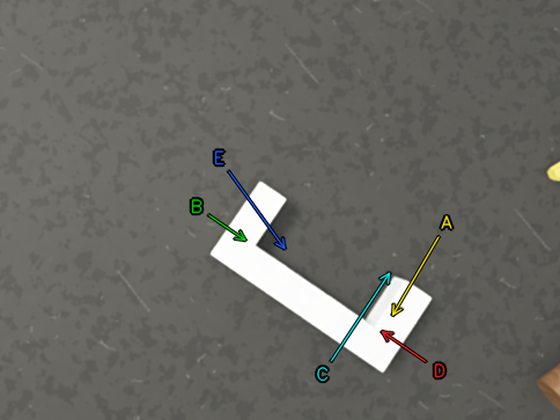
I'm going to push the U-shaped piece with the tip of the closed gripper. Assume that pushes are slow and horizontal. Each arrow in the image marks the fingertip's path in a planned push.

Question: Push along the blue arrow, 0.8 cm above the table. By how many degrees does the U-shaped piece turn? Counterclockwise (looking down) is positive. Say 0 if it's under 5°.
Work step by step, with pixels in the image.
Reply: The push goes from [228, 171] to [284, 248].
In the image, it goes mostly down.
The center of mass is at [311, 284].
The push's line passes through the center of mass.
Pushing down, through the center of mass, slides it with almost no turn.
Answer: 0
